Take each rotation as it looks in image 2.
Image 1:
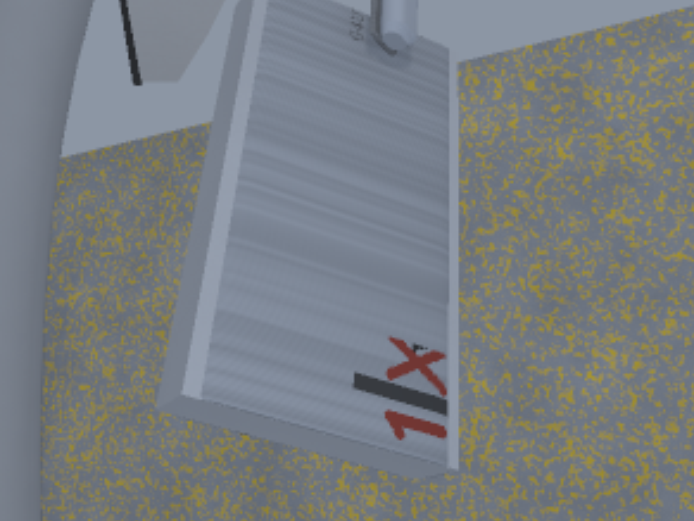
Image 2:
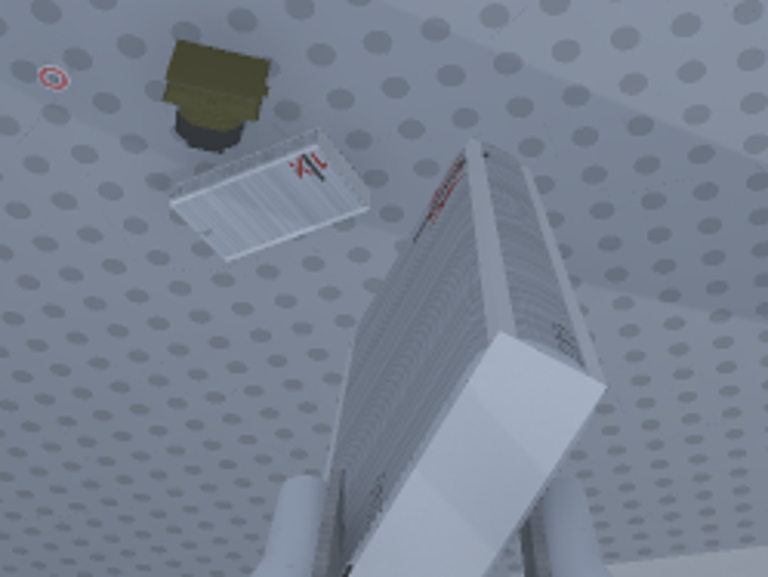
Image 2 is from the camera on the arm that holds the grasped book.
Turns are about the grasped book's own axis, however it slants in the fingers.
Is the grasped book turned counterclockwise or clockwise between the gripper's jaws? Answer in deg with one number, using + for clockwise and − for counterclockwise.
28.5
